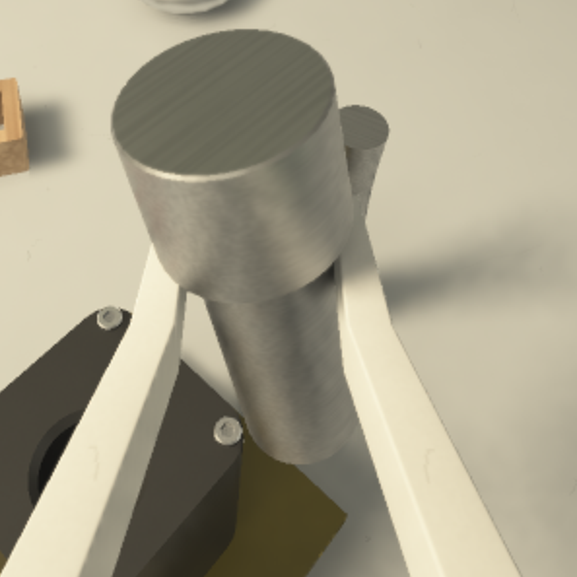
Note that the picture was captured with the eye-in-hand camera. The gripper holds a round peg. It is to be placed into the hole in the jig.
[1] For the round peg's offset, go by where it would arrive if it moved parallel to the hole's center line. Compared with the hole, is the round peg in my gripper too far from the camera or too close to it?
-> It's too close to the camera.
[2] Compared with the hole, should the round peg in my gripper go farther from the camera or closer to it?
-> It should go farther from the camera.
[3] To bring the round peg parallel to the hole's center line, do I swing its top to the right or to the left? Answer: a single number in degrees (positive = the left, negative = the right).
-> -12.0
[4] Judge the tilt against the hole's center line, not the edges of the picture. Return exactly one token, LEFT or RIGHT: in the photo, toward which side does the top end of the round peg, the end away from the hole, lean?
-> LEFT
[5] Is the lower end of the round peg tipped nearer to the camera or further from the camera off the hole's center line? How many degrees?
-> nearer, 7.0°
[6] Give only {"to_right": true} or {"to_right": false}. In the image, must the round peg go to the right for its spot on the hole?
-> {"to_right": false}
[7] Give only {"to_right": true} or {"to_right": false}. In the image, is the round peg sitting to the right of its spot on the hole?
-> {"to_right": true}
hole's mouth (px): (90, 468)
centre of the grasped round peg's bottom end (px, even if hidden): (303, 409)
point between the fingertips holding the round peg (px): (261, 217)
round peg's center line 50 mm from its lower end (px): (262, 255)
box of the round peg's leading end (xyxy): [256, 365, 351, 459]
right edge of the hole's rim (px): (142, 465)
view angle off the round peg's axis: 29.9°
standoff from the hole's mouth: 3.4 cm
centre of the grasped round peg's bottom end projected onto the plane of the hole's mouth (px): (291, 472)
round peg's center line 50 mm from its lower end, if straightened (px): (328, 278)
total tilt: 13.9°
